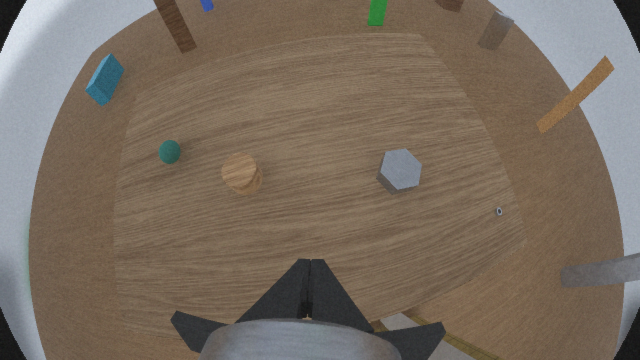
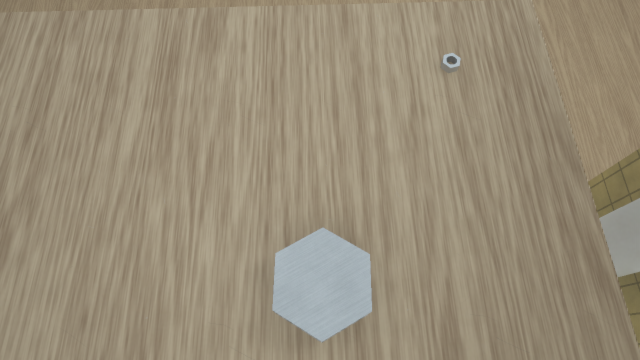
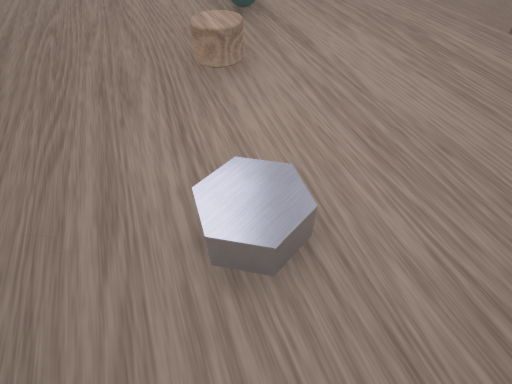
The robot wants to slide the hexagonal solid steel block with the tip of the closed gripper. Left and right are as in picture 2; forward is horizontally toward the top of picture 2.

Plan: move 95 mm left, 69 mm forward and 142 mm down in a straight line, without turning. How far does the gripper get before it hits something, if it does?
All the way
